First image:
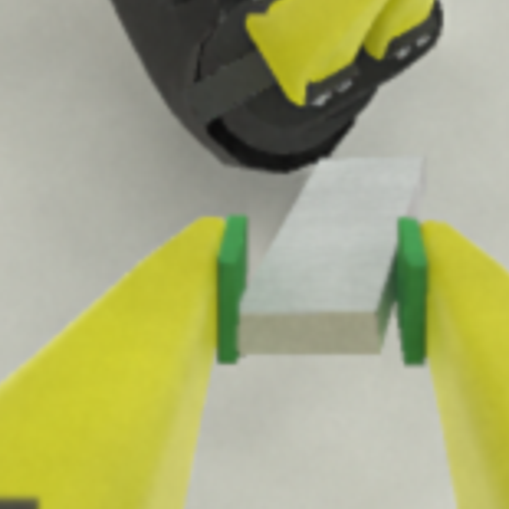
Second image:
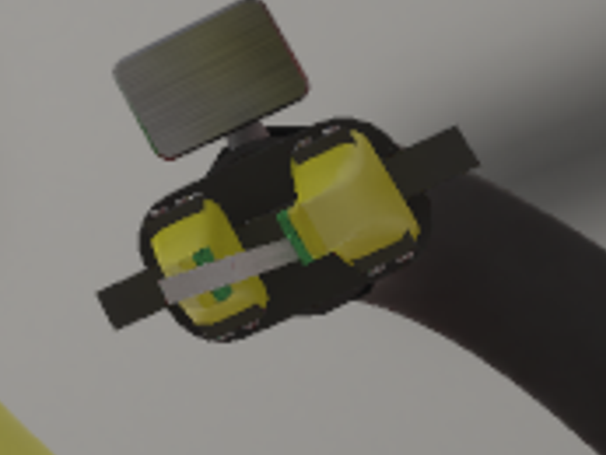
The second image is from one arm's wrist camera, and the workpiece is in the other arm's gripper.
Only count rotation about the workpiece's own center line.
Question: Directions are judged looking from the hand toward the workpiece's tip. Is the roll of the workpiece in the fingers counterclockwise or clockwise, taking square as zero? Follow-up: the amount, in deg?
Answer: 5.6° counterclockwise
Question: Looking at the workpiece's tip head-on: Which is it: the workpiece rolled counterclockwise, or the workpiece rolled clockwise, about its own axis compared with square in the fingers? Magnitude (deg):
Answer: 5.6° clockwise
